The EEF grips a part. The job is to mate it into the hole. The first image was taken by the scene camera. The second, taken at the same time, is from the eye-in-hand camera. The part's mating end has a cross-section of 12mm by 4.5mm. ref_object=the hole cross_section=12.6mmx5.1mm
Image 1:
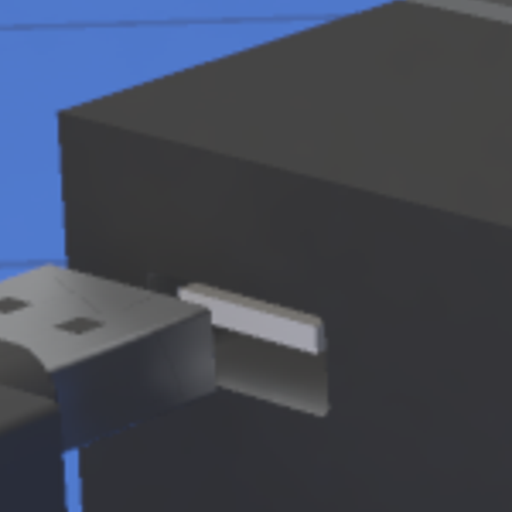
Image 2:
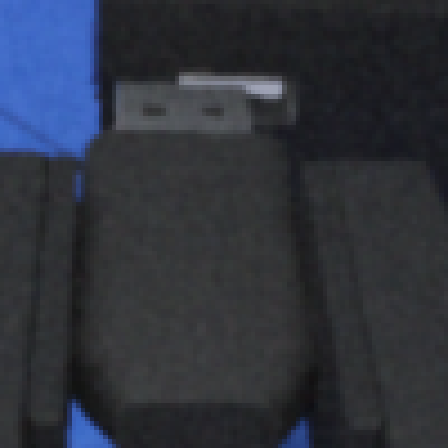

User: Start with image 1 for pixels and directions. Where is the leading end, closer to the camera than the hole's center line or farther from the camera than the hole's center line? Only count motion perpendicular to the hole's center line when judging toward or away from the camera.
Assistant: farther

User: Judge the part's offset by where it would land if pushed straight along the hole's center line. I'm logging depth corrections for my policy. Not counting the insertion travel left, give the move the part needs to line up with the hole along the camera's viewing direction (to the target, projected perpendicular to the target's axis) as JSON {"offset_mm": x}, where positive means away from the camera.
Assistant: {"offset_mm": -4}
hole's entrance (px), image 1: (236, 342)
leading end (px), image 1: (133, 327)
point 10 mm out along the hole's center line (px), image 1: (83, 401)
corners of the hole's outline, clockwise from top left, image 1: (146, 269), (324, 318), (329, 418), (152, 365)
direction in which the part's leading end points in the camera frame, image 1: [0.65, -0.16, 0.74]
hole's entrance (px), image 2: (230, 99)
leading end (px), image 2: (181, 104)
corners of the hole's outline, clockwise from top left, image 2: (165, 72), (299, 78), (294, 126), (162, 120)
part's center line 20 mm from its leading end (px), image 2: (186, 217)
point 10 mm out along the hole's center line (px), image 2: (236, 151)
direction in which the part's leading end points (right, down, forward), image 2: [-0.03, -0.42, 0.91]
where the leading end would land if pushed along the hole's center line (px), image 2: (180, 92)
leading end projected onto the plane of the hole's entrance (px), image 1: (169, 313)

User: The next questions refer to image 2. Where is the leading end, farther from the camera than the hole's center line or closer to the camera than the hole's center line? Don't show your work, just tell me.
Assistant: closer

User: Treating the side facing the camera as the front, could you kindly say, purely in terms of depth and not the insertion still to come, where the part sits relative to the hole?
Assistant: In front of it
